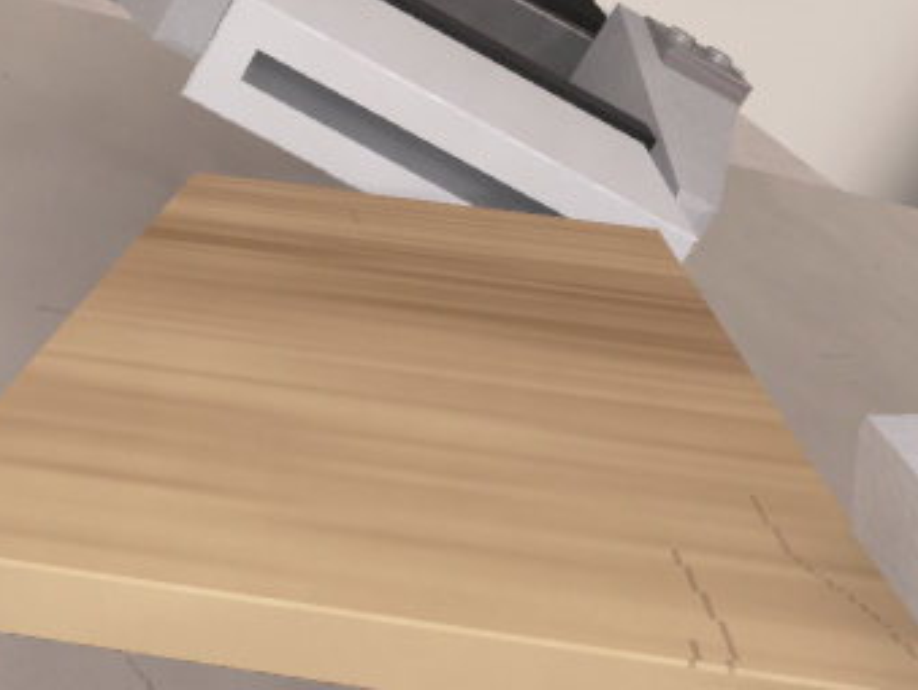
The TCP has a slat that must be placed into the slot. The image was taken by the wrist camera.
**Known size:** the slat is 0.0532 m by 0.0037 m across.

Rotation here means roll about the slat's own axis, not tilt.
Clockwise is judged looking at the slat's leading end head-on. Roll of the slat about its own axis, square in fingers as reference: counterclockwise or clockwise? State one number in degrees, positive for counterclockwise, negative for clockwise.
+8
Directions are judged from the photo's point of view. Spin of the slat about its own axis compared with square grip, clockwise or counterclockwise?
clockwise
